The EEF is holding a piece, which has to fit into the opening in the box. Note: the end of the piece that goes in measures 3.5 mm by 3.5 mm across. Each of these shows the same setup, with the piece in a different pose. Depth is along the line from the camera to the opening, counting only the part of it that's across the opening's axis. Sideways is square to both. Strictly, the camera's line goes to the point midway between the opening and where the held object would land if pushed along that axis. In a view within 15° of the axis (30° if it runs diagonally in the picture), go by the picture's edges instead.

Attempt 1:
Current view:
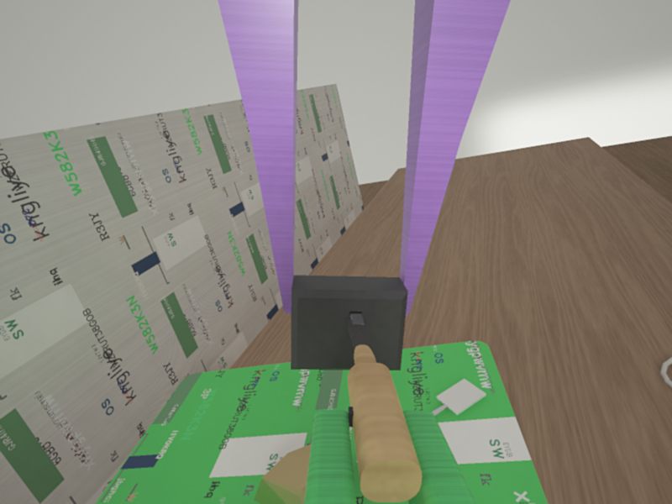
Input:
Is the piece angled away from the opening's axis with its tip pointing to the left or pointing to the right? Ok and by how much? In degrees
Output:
0°
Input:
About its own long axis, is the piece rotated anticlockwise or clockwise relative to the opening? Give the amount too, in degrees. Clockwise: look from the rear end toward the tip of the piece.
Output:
0°
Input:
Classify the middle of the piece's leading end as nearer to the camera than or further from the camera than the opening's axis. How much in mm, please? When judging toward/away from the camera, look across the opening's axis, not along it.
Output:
0.0 mm
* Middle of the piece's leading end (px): (355, 318)

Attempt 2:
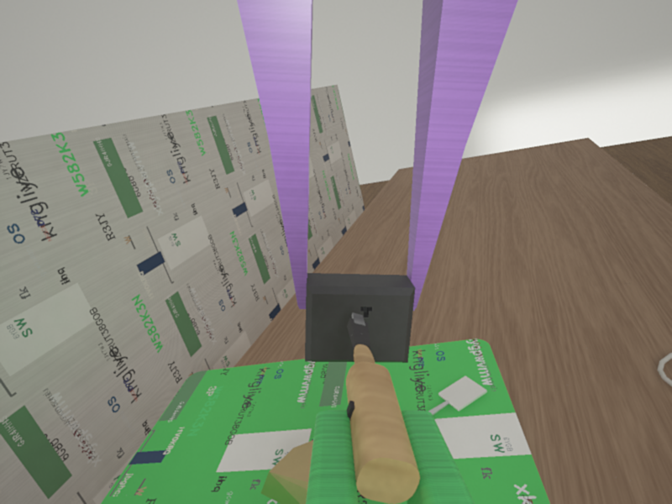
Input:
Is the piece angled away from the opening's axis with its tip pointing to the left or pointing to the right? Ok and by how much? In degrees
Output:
0°
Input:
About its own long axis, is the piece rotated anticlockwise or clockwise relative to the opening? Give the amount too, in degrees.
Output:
Clockwise, 15°
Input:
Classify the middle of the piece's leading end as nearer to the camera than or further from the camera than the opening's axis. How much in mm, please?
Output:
Nearer, 3.0 mm
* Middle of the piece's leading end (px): (356, 318)

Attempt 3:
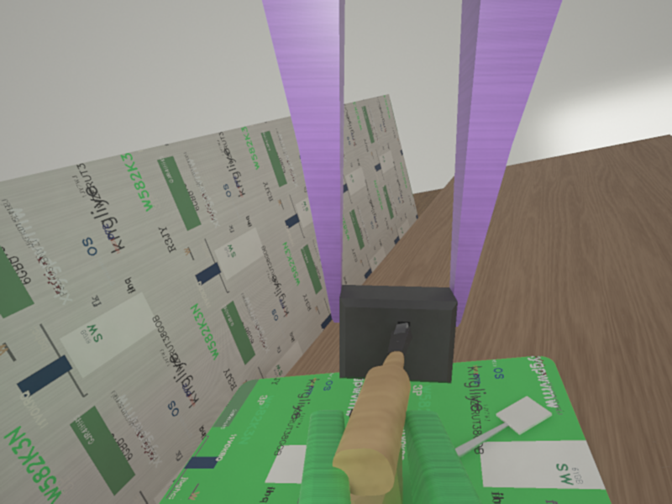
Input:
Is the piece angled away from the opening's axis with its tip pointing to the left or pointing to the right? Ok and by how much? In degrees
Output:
Right, 10°
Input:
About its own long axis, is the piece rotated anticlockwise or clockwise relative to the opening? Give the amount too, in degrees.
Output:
Anticlockwise, 17°
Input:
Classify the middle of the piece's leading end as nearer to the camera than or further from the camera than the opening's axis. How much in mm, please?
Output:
0.0 mm
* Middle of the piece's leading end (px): (403, 328)

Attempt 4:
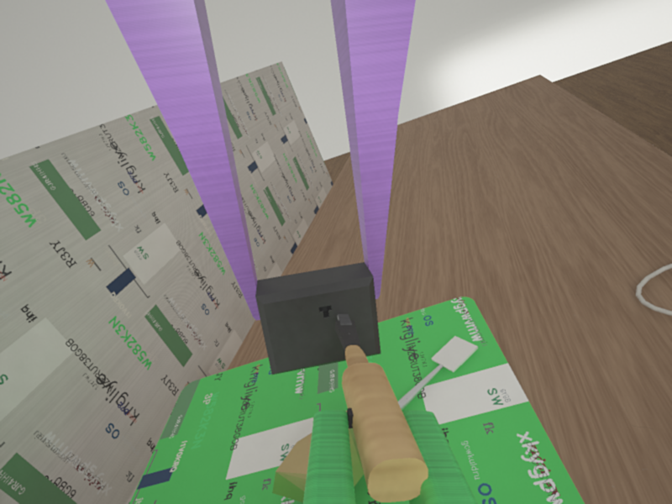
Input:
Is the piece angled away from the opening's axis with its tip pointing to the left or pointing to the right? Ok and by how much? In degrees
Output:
0°
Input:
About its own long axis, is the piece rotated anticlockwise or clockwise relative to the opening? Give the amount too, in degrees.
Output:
Clockwise, 9°
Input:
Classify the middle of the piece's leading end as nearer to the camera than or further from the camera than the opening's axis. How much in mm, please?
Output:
Further, 3.8 mm
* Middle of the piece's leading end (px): (342, 318)

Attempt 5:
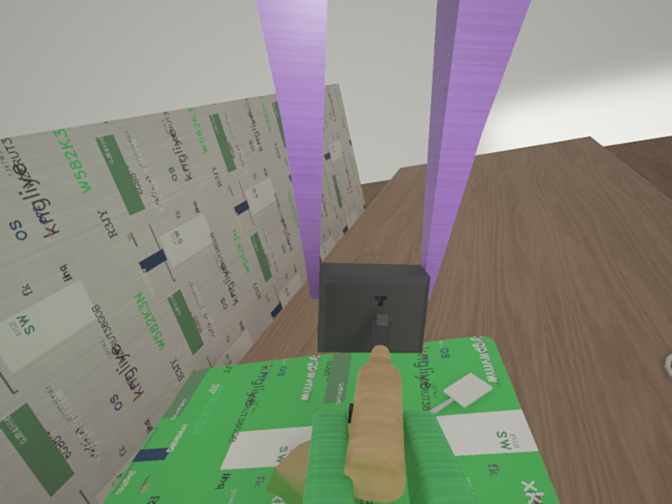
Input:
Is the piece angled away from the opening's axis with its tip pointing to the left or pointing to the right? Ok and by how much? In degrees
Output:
Right, 10°
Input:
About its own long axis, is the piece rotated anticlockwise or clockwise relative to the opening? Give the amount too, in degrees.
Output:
0°
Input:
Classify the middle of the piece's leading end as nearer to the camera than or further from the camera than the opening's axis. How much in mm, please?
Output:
Further, 2.3 mm
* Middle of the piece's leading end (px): (382, 319)

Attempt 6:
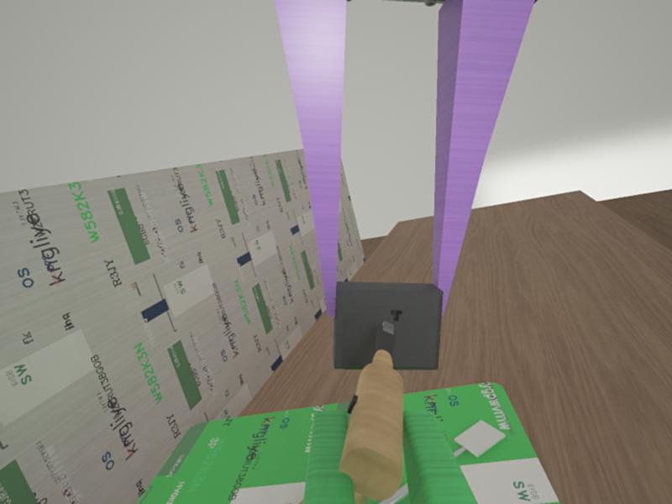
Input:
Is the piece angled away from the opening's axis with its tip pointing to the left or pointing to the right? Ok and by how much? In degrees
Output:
Right, 13°
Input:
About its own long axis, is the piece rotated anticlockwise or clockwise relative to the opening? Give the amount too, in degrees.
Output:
Clockwise, 21°
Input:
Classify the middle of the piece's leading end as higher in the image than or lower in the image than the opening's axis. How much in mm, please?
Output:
Lower, 0.5 mm
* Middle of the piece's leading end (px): (386, 327)

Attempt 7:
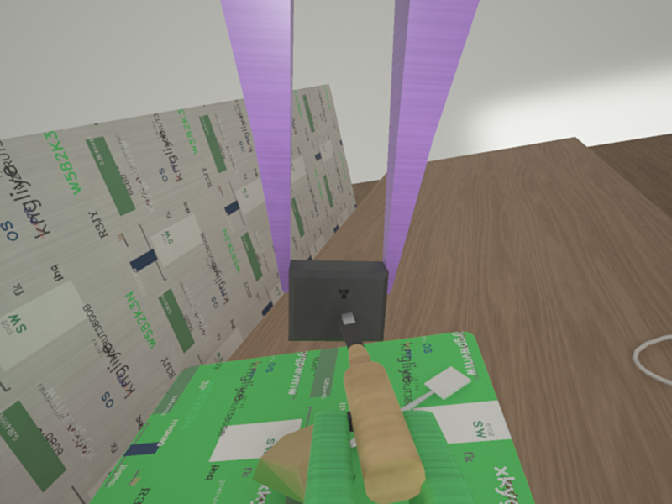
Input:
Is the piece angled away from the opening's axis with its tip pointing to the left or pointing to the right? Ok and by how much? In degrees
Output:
Left, 2°
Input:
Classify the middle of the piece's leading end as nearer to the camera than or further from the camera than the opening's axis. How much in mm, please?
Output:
Nearer, 1.1 mm
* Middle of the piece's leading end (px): (347, 318)
